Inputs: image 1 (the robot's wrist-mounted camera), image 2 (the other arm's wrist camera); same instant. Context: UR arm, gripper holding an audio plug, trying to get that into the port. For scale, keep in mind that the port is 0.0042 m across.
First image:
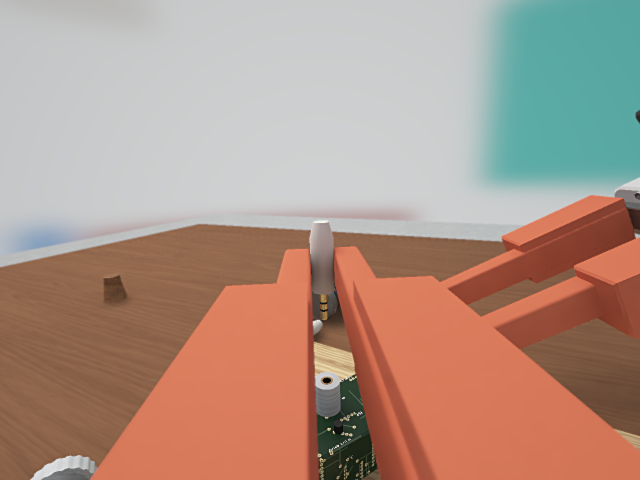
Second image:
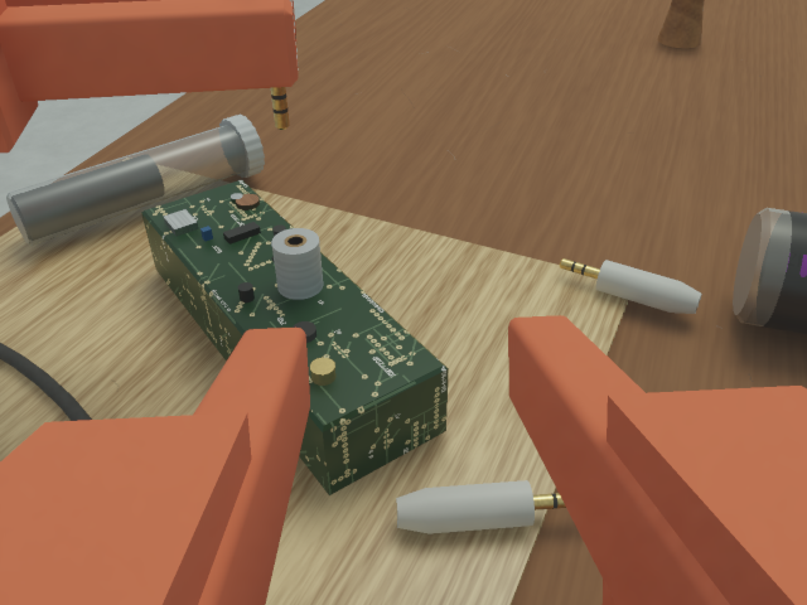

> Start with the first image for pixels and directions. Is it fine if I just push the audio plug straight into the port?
Yes. It's lined up and straight, so guide it straight in.
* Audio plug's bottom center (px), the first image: (324, 318)
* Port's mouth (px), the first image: (326, 380)
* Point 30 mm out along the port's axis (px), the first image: (324, 323)
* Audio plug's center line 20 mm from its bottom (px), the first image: (322, 277)
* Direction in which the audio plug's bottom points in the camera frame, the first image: [0.04, 0.97, 0.22]
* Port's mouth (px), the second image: (295, 240)
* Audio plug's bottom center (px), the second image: (282, 127)
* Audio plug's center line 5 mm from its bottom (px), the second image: (280, 107)
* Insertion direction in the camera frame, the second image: [0.01, 0.78, 0.62]
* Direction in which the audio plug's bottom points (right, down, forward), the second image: [0.01, 0.78, 0.62]
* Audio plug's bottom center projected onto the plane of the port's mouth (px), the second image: (295, 240)
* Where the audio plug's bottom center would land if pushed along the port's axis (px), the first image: (326, 380)
